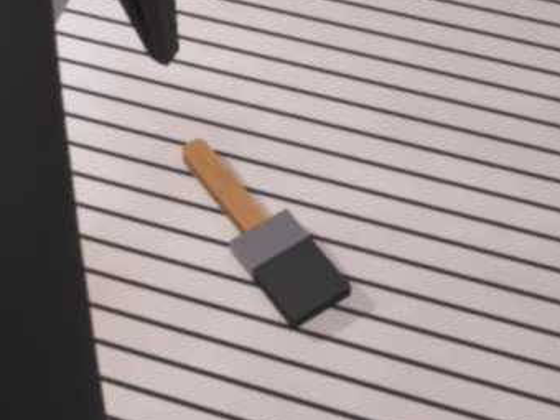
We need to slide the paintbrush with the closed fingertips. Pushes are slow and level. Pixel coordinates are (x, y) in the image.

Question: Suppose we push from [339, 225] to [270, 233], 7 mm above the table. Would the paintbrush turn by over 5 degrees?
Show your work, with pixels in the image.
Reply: In the image, it goes mostly left.
The center of mass is at [264, 237].
The push's line passes through the center of mass.
Pushing left, through the center of mass, slides it with almost no turn.
Answer: No.
